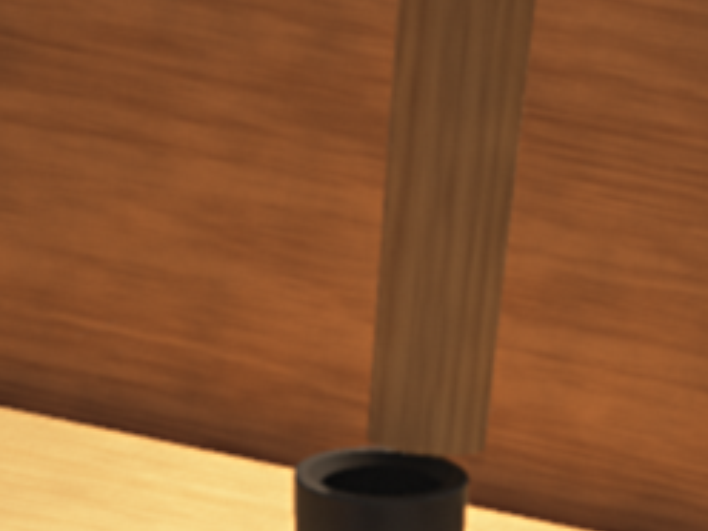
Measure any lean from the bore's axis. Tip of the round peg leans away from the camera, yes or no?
No
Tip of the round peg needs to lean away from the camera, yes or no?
Yes
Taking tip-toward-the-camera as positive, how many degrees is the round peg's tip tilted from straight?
5.7 degrees
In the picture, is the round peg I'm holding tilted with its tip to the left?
Yes
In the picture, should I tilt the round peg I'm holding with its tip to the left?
No
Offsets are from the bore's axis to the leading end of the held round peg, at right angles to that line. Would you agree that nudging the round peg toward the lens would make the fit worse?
No
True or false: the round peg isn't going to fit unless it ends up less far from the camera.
True
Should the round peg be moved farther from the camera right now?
No
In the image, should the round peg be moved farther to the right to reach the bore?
No
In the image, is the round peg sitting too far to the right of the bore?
Yes
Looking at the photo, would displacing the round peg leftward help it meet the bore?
Yes
